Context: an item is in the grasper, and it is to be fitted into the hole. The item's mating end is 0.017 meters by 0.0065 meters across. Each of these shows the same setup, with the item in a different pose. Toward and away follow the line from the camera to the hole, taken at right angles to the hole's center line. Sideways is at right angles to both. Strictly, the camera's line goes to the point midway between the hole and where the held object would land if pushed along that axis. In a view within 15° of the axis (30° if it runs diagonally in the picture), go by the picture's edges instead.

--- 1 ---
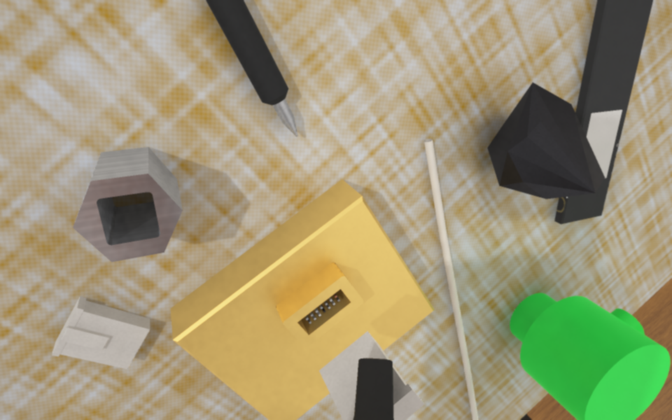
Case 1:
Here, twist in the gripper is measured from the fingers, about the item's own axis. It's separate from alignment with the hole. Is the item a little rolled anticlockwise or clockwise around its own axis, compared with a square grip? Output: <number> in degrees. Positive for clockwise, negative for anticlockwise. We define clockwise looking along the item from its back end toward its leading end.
-32
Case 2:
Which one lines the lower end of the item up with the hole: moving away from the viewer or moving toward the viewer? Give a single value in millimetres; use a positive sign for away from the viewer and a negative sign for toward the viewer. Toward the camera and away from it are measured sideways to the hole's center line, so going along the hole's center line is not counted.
+3
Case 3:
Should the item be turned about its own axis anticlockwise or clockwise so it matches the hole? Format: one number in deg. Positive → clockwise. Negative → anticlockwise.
+1
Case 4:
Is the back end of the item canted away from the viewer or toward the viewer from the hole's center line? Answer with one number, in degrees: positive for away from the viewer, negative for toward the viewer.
0
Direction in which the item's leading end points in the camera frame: [-0.36, -0.37, 0.86]

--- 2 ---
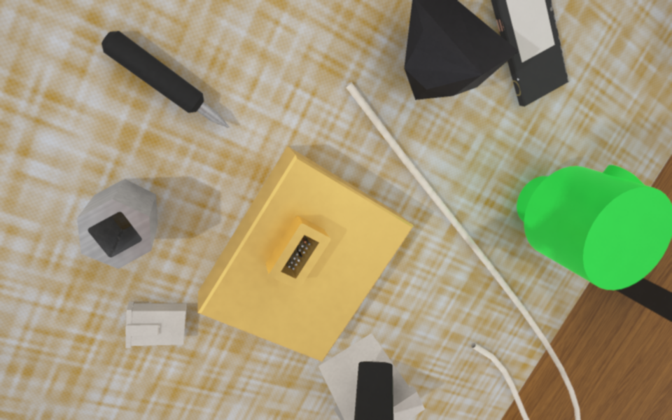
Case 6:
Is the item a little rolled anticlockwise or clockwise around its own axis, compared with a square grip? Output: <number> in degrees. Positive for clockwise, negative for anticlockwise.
-22
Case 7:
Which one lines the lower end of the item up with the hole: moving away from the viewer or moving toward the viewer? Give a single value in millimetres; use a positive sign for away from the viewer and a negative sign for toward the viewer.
-3
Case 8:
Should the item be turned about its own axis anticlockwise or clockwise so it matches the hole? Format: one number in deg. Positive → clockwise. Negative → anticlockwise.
-32
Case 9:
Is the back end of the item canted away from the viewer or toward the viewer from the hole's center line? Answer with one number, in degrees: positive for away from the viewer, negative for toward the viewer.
+5
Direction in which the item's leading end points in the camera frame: [-0.36, -0.37, 0.86]

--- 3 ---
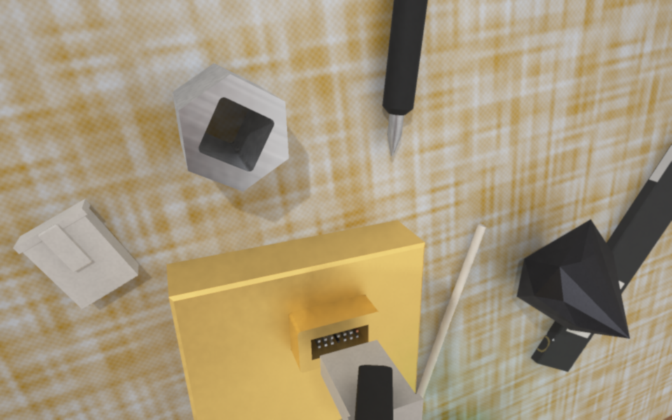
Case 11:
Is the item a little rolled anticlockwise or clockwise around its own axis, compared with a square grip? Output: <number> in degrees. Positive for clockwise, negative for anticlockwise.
0
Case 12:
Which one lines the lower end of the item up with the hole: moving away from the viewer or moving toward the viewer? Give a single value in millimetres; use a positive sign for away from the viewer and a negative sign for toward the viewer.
0
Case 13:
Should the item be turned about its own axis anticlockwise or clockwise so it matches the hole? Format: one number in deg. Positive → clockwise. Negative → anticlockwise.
0
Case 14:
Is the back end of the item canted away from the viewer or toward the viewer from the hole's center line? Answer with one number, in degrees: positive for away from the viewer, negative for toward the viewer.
0
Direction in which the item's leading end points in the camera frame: [-0.36, -0.37, 0.86]

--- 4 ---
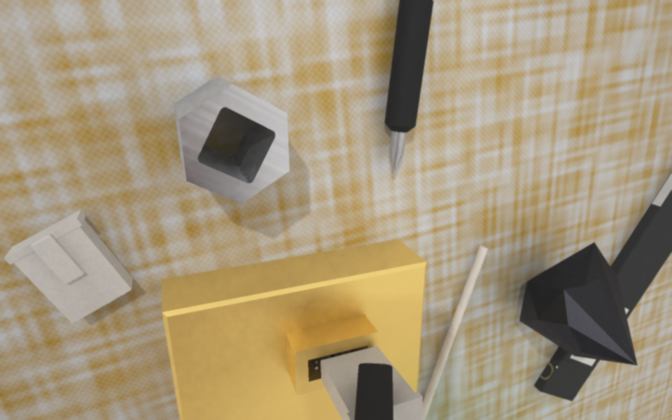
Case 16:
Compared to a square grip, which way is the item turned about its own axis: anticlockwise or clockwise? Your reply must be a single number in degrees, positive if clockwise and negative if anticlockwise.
+1
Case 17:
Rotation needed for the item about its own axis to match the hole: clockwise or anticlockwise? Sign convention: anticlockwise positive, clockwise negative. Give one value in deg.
-1
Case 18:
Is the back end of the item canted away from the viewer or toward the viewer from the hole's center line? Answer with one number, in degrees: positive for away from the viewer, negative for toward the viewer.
-4
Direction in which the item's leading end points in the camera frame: [-0.34, -0.25, 0.90]

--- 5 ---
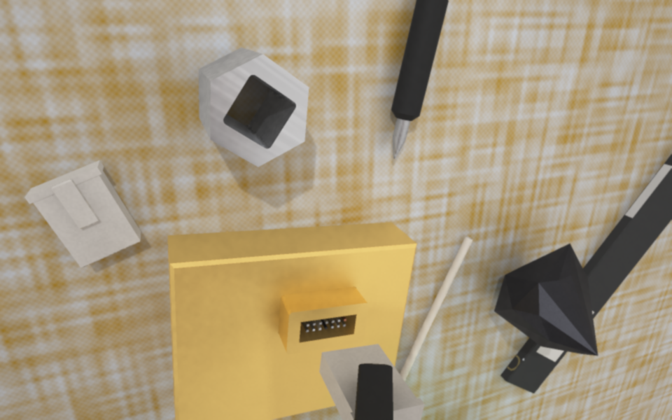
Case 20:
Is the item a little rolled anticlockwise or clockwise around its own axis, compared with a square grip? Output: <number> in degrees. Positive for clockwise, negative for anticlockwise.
+9
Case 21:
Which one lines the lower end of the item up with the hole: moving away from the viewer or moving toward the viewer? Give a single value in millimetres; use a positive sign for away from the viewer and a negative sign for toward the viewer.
-2
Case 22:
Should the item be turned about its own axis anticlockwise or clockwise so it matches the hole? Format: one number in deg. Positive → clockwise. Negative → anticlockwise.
-1
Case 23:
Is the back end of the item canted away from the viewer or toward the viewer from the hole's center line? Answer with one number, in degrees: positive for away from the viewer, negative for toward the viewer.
0
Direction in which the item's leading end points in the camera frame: [-0.36, -0.37, 0.86]

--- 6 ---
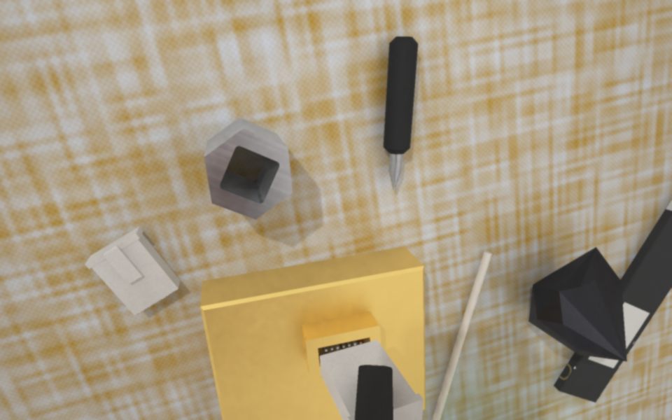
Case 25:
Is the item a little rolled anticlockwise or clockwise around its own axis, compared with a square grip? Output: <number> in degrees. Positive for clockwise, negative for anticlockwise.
0
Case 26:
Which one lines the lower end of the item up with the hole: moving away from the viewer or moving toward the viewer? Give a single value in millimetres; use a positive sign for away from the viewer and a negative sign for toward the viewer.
+14
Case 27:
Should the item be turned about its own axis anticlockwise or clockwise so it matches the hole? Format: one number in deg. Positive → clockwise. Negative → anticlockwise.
-1
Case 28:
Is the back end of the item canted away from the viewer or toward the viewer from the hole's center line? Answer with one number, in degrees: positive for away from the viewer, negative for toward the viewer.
+7
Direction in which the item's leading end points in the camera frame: [-0.36, -0.37, 0.86]
